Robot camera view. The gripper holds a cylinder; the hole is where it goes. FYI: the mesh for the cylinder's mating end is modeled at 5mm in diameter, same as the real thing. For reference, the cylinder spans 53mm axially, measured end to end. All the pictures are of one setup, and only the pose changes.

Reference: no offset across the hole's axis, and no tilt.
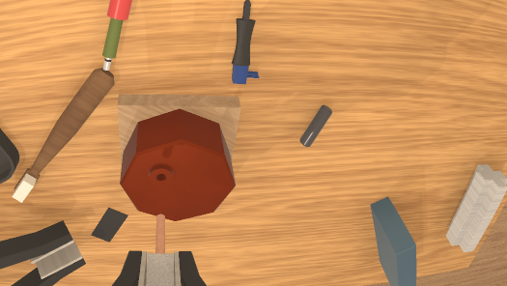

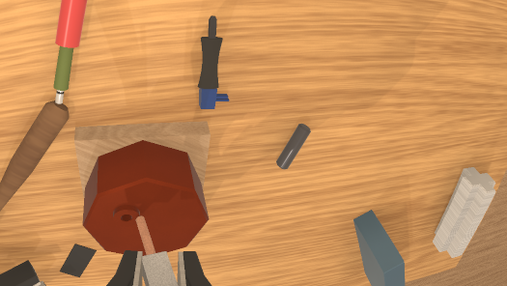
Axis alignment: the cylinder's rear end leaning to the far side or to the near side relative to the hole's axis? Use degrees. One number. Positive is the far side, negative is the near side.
0
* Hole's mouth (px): (126, 218)
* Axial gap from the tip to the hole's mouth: 1 mm
